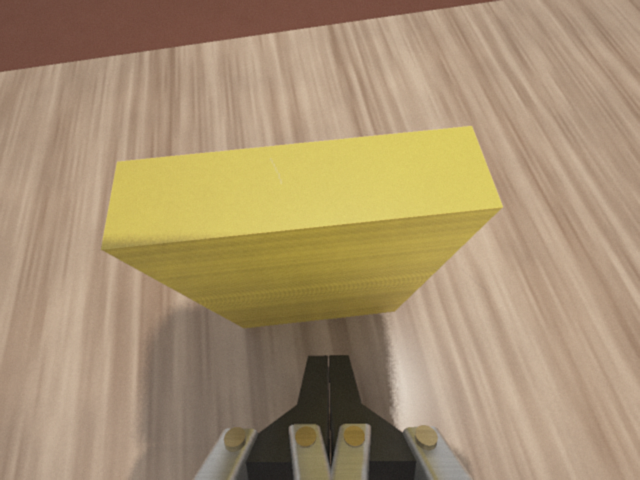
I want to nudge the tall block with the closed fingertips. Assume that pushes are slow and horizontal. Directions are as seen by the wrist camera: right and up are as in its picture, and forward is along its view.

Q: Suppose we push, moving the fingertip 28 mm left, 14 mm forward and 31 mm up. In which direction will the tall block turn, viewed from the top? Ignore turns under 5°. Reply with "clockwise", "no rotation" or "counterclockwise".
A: clockwise

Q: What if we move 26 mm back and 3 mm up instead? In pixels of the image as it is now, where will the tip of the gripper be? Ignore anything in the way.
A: (332, 424)

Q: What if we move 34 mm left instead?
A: (219, 384)
